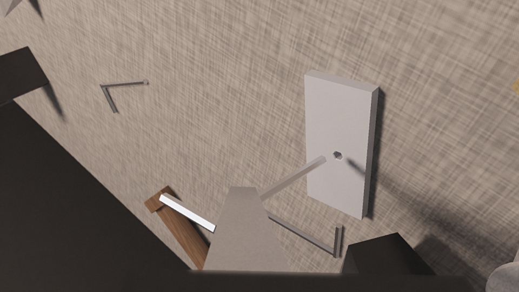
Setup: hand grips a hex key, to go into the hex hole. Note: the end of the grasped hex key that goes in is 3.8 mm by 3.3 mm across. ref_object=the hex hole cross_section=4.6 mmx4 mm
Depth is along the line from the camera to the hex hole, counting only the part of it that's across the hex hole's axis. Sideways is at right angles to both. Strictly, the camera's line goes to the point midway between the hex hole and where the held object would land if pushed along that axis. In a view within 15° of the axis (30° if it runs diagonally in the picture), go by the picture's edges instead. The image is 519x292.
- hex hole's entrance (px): (337, 156)
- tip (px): (322, 159)
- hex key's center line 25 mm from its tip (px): (289, 179)
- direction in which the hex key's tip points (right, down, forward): [0.63, -0.29, 0.72]
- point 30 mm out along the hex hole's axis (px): (299, 193)
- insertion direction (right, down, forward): [0.65, -0.49, 0.59]
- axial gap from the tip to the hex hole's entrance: 12 mm
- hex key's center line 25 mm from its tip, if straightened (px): (288, 191)
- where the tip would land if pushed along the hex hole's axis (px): (337, 146)
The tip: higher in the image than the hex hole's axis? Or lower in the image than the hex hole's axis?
higher
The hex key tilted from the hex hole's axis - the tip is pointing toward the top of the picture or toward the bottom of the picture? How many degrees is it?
7° down
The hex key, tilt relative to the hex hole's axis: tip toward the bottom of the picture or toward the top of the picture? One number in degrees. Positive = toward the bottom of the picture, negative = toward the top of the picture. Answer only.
+7
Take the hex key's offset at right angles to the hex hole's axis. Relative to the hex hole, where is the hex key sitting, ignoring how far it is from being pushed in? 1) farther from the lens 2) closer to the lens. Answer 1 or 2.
2
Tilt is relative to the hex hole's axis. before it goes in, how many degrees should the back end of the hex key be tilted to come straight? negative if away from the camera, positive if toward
-12°
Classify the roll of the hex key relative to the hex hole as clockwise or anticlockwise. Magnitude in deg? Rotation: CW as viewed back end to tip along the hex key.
Unclear from this view: somewhere between 27° clockwise and 13° anticlockwise. A closer look or another angle would help.
